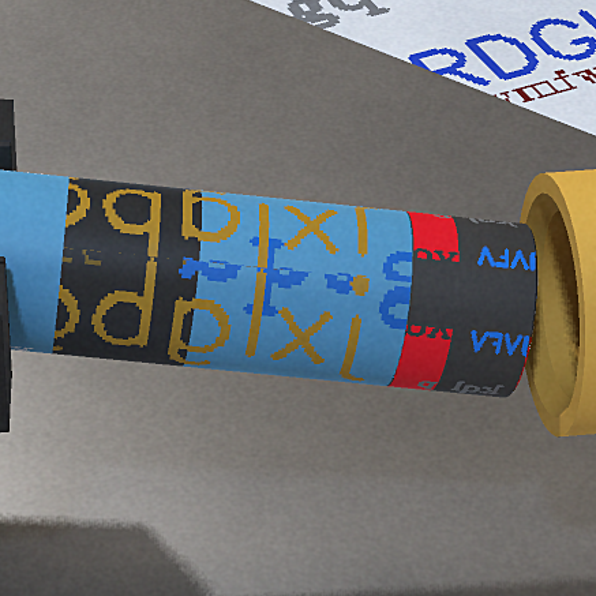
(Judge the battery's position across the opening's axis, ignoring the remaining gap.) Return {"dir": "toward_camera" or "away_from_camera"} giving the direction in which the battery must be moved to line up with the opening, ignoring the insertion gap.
{"dir": "toward_camera"}

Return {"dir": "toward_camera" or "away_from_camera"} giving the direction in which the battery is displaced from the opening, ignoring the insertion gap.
{"dir": "away_from_camera"}

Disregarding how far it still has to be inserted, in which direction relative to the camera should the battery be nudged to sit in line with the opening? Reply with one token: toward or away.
toward

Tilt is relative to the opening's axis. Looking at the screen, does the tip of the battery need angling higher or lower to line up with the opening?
Higher
